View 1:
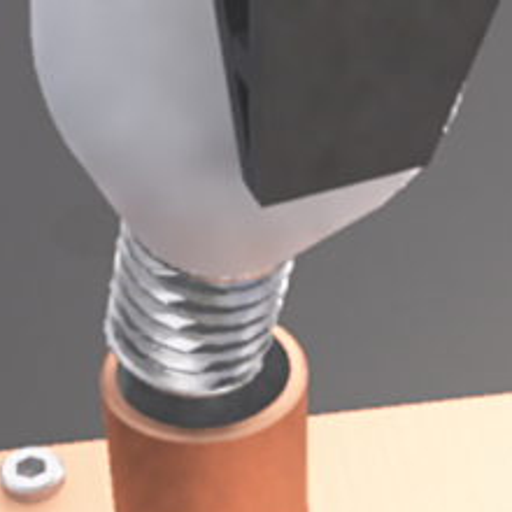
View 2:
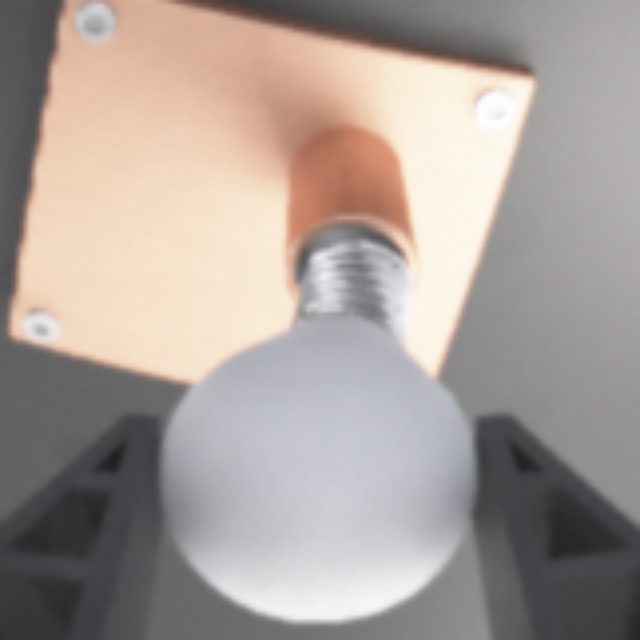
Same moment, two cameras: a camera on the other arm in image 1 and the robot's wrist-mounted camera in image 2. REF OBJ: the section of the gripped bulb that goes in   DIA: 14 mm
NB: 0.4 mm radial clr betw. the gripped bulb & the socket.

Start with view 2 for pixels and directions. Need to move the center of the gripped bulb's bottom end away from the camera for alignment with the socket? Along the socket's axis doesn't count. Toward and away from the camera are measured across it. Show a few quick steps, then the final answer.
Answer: View 2: leading end at [360, 278], socket at [351, 273]
View 1: leading end at [186, 340], socket at [203, 369]
Let g be the gap along the axis, d the offset away from view 2's camera, and s the offset to the right in view 2
s ≈ 1.0 mm
In view 2 it looks 0.7 mm out along the axis: 0.55 g + 0.84 d - 0.01 s = 0.7
In view 1 it looks 2.5 mm out along the axis: 0.76 g + 0.23 d + 0.6 s = 2.5
Solving: g = 2.8 mm, d = -1.0 mm
=> yes
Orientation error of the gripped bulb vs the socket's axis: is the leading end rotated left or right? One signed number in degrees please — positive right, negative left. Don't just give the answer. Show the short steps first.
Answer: Leading end at [360, 278]
30 mm back along its center line: [321, 459]
If it were straight, that would be at [371, 433]
The difference has a component of 51.5 px left
At about 10.04 px/mm, that's 51.5 / 10.04 = 5.1 mm
Its rear end leans asin(5.1 / 30) = 10° that way, so its leading end points right
=> 10
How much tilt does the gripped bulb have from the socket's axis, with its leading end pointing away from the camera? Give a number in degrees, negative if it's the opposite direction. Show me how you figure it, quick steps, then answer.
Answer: Leading end at [360, 278]
30 mm back along its center line: [321, 459]
If it were straight, that would be at [371, 433]
The difference has a component of 28.6 px away from the camera
At about 6.76 px/mm, that's 28.6 / 6.76 = 4.2 mm
Its rear end leans asin(4.2 / 30) = 8° that way, so its leading end points toward the camera
=> -8
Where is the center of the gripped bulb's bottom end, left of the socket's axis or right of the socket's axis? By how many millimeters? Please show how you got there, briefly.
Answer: Leading end at [360, 278], socket at [351, 273]
Gap along the axis ≈ 2.8 mm
Pushed straight in, it lands at [359, 267]
Its miss has a component of 7.9 px right
Scale that way ≈ 7.92 px/mm
Offset = 7.9 / 7.92 = 1.0 mm
=> right, 1.0 mm
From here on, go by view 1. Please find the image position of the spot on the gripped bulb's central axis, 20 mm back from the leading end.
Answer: [225, 155]
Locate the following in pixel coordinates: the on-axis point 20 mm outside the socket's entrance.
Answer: [191, 170]
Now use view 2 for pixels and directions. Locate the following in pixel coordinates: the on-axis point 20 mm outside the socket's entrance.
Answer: [357, 366]
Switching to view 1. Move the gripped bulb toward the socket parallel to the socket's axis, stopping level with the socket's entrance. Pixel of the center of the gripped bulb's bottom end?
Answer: [188, 366]
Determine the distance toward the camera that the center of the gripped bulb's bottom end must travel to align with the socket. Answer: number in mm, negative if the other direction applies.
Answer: 0.6
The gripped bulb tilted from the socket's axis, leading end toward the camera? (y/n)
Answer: no
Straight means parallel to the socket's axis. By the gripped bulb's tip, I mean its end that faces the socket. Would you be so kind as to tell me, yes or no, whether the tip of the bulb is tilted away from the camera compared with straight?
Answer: Yes
